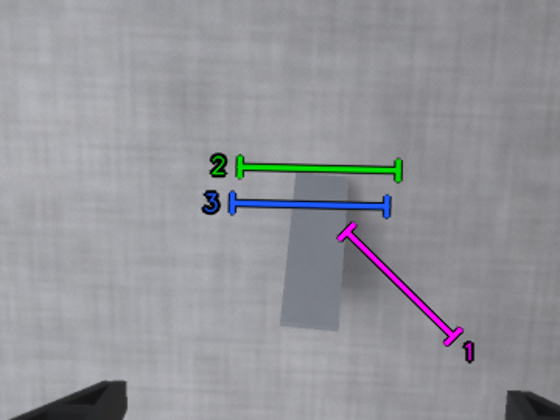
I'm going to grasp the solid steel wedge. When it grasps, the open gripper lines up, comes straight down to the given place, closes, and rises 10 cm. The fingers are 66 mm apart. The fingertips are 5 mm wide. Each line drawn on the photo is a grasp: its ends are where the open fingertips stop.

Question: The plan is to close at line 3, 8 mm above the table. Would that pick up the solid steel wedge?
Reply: Yes
